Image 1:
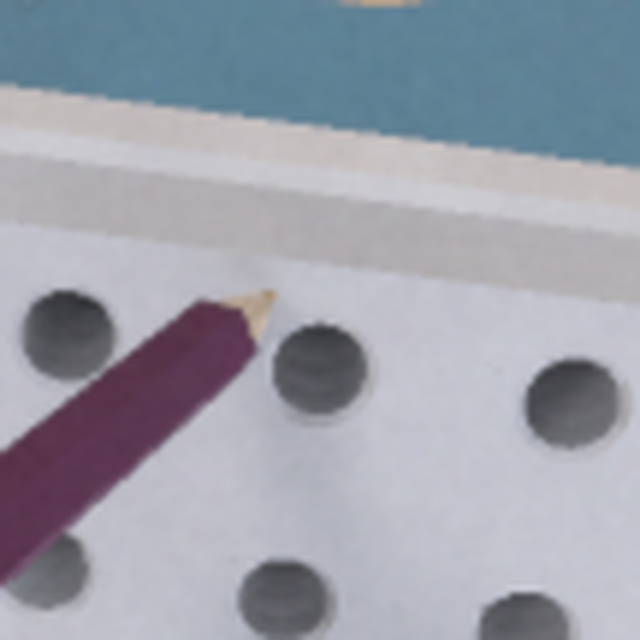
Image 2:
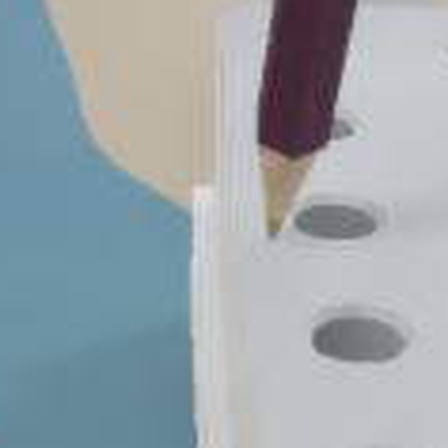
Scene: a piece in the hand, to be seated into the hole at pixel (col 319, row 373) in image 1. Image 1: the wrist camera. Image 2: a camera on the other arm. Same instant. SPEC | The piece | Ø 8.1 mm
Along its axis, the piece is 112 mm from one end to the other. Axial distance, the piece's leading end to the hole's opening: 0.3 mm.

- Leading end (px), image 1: [273, 293]
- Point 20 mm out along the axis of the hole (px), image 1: [322, 442]
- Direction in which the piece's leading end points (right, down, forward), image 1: [0.39, -0.41, 0.83]
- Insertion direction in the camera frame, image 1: [0.07, -0.41, 0.91]
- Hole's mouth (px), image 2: [335, 215]
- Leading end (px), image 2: [271, 237]
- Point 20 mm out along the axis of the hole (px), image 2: [347, 40]
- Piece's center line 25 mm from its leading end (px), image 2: [305, 54]
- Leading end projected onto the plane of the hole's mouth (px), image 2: [271, 239]
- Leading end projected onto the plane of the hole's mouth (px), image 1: [273, 292]

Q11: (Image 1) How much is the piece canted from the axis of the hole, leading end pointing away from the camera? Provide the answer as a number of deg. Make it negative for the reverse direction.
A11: -1.1

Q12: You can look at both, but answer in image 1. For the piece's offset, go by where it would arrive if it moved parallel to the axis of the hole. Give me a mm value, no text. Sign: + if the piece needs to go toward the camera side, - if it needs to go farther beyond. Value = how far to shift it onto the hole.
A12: -8.0

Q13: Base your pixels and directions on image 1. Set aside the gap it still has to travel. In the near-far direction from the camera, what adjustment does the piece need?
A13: Move it farther from the camera.

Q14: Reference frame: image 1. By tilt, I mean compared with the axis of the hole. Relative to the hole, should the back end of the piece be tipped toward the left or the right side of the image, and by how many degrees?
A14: Toward the right side, 18.9 degrees

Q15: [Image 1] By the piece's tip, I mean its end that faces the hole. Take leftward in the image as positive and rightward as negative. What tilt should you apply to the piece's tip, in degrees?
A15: 18.9°
